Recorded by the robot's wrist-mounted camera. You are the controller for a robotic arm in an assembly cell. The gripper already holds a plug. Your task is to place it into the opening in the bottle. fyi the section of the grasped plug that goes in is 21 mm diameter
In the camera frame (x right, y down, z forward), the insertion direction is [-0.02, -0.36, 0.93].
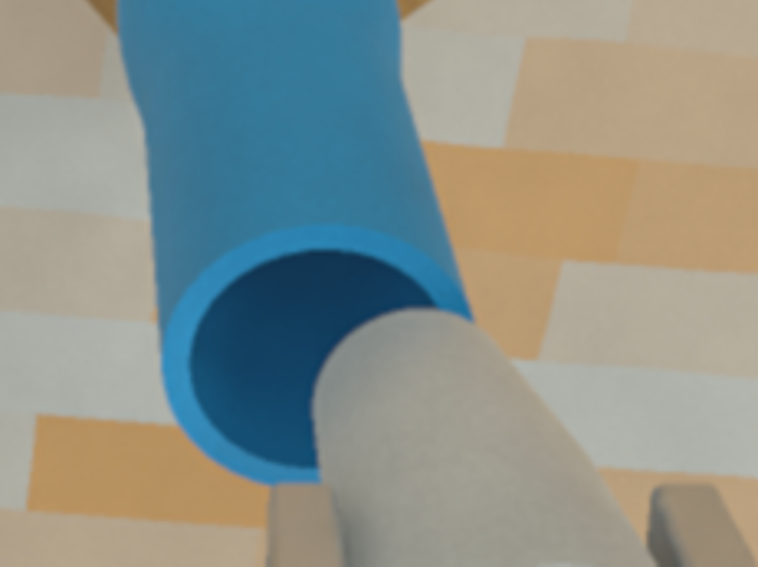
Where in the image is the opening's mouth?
[319, 361]
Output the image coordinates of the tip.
[413, 400]
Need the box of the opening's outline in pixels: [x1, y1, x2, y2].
[189, 249, 450, 468]
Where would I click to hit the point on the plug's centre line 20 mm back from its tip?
[474, 544]
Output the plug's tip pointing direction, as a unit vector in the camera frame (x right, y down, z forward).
[-0.08, -0.25, 0.96]
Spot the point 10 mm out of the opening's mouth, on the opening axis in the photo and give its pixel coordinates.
[333, 438]
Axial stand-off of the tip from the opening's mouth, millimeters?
2.9 mm
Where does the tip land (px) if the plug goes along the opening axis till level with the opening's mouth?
[408, 379]
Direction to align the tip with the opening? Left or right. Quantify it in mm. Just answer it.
left, 6.8 mm
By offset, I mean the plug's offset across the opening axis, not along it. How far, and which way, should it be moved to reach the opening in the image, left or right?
6.8 mm left
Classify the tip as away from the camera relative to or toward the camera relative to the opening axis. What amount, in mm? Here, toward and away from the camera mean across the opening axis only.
away, 3.4 mm
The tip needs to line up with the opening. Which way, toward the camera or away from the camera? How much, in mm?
toward, 3.4 mm
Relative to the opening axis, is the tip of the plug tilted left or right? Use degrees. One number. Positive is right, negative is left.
-5
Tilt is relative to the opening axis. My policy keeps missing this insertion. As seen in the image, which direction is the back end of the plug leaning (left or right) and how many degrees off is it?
Right, 5 degrees
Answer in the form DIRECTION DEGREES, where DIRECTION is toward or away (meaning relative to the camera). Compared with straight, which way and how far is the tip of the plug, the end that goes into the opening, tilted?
away 5
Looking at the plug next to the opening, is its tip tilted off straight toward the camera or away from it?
Its tip is tilted off away from the camera.
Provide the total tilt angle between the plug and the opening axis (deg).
7°
